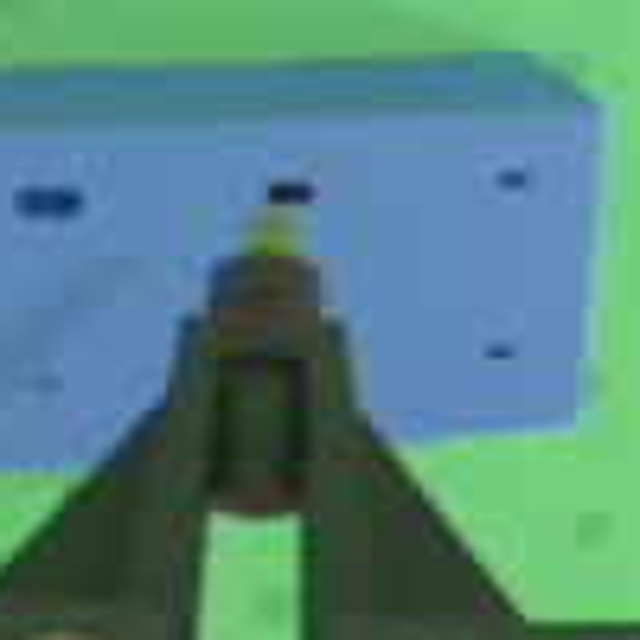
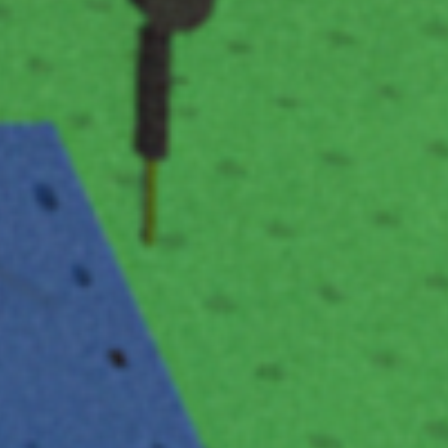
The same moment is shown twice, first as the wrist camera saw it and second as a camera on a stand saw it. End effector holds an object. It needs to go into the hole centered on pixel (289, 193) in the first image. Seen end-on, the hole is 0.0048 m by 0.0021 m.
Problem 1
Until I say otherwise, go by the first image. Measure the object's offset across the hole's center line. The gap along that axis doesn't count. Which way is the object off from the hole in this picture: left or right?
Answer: left

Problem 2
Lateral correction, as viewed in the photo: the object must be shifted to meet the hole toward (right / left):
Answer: Right

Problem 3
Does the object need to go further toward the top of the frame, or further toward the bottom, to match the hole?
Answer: Further toward the bottom

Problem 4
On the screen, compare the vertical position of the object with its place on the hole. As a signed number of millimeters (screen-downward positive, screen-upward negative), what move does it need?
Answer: +4 mm

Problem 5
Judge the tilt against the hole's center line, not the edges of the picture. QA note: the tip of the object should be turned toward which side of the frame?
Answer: Left

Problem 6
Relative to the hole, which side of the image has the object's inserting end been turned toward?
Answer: Right
